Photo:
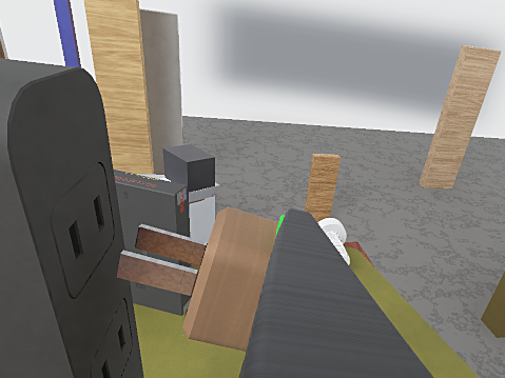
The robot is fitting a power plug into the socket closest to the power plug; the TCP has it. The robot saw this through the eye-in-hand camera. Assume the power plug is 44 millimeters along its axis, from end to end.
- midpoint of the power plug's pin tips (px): (128, 248)
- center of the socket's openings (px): (88, 226)
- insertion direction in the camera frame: [-0.99, -0.06, -0.15]
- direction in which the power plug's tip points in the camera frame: [-0.93, -0.28, -0.23]
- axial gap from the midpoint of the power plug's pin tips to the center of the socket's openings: 8.1 mm
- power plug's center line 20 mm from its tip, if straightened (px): (217, 253)
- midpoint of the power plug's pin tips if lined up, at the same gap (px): (127, 229)
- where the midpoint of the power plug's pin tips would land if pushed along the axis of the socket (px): (90, 246)

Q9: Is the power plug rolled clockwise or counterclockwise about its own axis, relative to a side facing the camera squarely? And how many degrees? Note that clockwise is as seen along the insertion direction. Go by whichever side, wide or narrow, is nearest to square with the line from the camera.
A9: 34 degrees counterclockwise

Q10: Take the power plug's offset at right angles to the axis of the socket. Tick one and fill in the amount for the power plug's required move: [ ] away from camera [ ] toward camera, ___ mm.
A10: Toward camera, 1.5 mm

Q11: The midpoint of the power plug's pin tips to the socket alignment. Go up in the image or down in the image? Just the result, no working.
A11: up

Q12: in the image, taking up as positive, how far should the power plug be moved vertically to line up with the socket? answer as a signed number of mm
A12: +4.4 mm

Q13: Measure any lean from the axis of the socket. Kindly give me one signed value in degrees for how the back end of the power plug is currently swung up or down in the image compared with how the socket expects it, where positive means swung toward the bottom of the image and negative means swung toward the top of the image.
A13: +13°

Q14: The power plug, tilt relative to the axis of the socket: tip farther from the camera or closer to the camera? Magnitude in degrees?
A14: 5 degrees closer
